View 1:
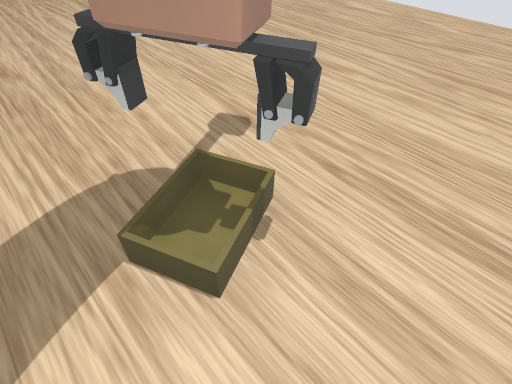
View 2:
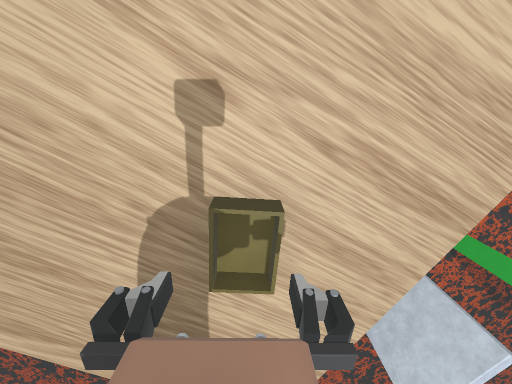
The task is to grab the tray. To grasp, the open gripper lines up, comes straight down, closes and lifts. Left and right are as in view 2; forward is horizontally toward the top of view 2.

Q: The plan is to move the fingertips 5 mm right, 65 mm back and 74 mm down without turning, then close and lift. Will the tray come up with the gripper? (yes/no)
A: yes

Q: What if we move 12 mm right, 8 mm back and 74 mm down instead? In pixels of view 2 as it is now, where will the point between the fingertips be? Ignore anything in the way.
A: (250, 234)
